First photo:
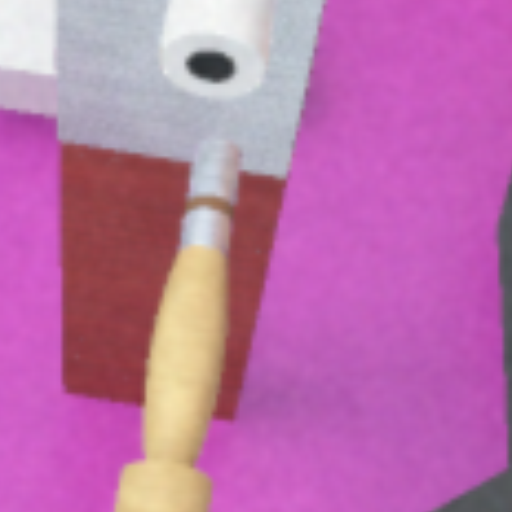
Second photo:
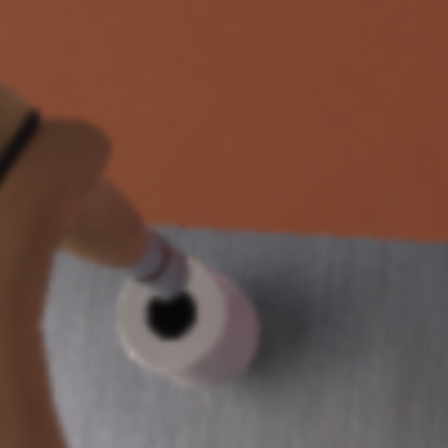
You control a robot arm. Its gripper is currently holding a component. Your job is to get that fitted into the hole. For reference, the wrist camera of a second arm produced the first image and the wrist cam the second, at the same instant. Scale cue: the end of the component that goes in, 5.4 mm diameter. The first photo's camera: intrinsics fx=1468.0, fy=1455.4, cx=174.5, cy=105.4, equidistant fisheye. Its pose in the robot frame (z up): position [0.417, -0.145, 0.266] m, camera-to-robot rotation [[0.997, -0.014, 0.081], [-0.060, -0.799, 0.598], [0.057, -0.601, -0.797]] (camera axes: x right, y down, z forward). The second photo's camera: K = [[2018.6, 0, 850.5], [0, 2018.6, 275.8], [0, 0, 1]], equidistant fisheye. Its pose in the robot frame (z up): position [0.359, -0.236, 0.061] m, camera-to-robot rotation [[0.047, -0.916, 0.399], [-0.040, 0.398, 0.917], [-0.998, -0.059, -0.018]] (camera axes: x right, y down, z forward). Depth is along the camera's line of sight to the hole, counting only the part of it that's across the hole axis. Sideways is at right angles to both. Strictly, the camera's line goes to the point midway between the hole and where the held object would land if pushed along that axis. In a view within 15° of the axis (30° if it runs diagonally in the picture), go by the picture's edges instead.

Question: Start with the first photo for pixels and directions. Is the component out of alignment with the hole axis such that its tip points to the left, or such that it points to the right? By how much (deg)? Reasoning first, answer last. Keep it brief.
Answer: Tip at (219, 151)
30 mm back along its center line: (183, 379)
If it were straight, that would be at (178, 379)
The difference has a component of 5.0 px to the right
At about 9.6 px/mm, that's 5.0 / 9.6 = 0.5 mm
Its tail end leans asin(0.5 / 30) = 1° that way, so its tip points to the left
So: 1° left
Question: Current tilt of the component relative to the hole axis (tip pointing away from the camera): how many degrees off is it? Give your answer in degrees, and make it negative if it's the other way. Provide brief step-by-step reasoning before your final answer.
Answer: If it were straight, the component would be seen about 54° from end-on
It's seen about 54° from end-on
Its tail end leans 54 - 54 = 0°
So: 0
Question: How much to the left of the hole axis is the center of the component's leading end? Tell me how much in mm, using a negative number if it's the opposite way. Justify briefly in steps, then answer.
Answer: Tip at (219, 151), hole at (211, 66)
Gap along the axis ≈ 10.3 mm
Pushed straight in, it lands at (231, 82)
Its miss has a component of 22.4 px to the right
Scale that way ≈ 8.41 px/mm
Offset = 22.4 / 8.41 = 2.7 mm
So: -2.7
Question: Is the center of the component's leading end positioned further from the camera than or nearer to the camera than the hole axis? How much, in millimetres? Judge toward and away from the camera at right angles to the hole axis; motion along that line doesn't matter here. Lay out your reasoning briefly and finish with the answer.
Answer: The first photo: tip at (219, 151), hole at (211, 66)
The second photo: tip at (167, 273), hole at (171, 313)
Let g be the gap along the axis, d the offset away from the first photo's camera, and s the offset to the right in the first photo
s ≈ 2.7 mm
In the first photo it looks 9.5 mm out along the axis: 0.78 g + 0.63 d - 0.01 s = 9.5
In the second photo it looks 2.4 mm out along the axis: 0.34 g - 0.86 d + 0.37 s = 2.4
Solving: g = 10.3 mm, d = 2.4 mm
So: 2.4 mm further
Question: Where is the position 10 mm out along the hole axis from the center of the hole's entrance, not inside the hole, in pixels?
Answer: (198, 133)
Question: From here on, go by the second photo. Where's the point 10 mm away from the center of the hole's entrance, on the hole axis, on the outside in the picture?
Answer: (143, 296)
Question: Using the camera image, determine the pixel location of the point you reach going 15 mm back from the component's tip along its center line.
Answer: (122, 241)
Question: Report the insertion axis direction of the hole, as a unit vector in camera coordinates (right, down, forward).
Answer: [-0.03, 0.19, 0.98]
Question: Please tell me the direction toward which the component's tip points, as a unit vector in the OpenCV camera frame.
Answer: [-0.03, 0.21, 0.98]
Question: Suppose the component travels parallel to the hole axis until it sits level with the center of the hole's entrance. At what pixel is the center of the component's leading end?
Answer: (195, 291)
